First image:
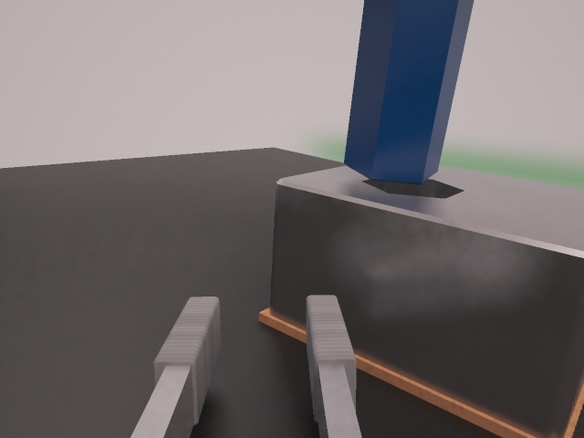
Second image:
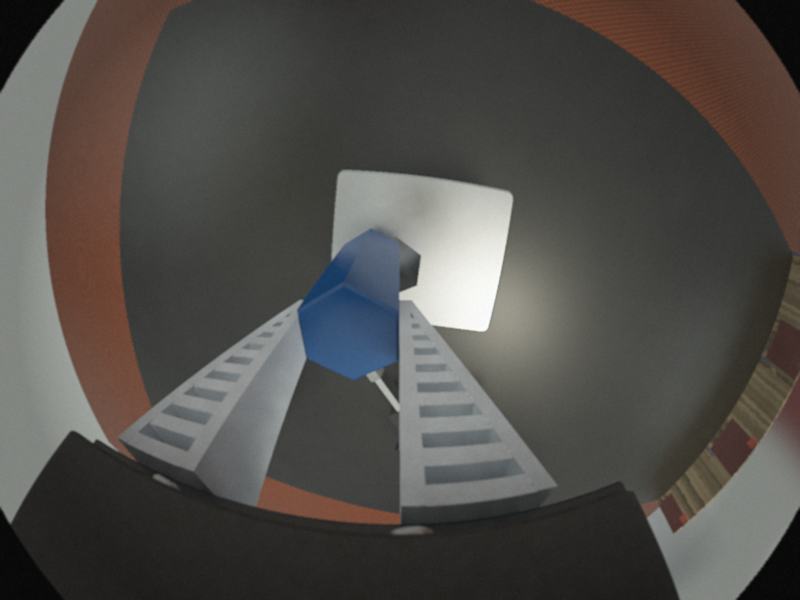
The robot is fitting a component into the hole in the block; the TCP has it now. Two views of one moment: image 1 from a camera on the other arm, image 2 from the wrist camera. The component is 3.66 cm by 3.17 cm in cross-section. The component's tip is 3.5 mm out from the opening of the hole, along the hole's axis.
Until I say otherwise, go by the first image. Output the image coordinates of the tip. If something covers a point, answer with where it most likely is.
(390, 169)

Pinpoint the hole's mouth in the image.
(412, 185)

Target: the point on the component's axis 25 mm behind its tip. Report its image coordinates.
(401, 105)

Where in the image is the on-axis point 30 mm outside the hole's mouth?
(423, 102)

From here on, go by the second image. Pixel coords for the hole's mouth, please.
(392, 267)

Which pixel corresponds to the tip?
(372, 258)

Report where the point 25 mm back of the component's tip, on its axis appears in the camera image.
(367, 272)

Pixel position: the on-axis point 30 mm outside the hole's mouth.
(385, 280)

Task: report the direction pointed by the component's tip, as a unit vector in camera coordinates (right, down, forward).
[0.00, -0.43, 0.91]

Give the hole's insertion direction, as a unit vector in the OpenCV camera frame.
[0.08, -0.33, 0.94]

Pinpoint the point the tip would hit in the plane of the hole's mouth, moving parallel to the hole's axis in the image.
(373, 257)

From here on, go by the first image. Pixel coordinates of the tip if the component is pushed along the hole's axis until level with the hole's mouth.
(389, 178)

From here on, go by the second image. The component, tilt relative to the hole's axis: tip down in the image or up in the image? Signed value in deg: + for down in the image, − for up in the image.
-6

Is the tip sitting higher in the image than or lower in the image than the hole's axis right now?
Higher

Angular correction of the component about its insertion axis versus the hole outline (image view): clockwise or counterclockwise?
clockwise

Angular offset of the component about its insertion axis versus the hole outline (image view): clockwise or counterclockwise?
counterclockwise
